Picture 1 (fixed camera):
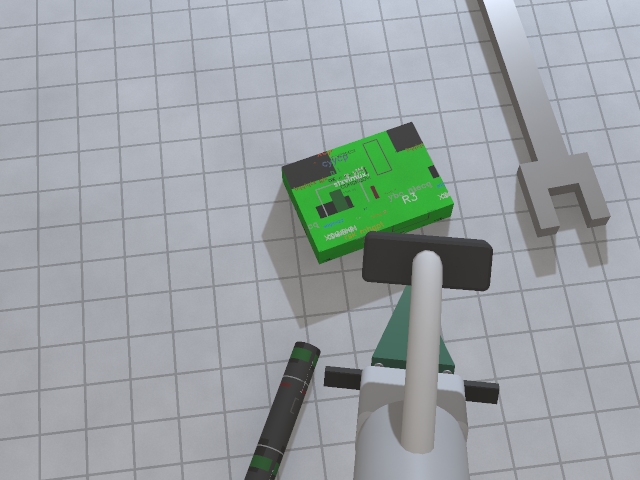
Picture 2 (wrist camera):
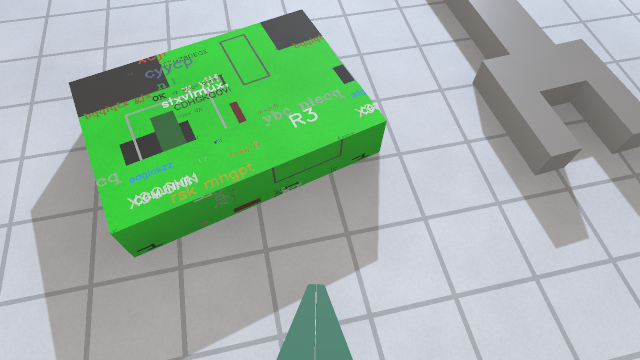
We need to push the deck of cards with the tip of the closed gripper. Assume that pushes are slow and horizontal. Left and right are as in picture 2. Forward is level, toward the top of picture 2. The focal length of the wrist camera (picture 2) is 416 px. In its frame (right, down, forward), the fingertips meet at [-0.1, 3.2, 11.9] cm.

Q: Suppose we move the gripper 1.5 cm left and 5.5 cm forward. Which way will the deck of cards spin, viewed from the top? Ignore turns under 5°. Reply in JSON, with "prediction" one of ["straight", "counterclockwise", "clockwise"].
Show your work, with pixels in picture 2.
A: The push goes from [316, 291] to [273, 137].
In picture 2, it goes mostly up.
The center of mass is at [228, 118]. Projected to the push's height, it's at [229, 122].
The push's line passes right of the center of mass.
Pushing up, right of the center of mass, turns it counterclockwise.
Answer: {"prediction": "counterclockwise"}
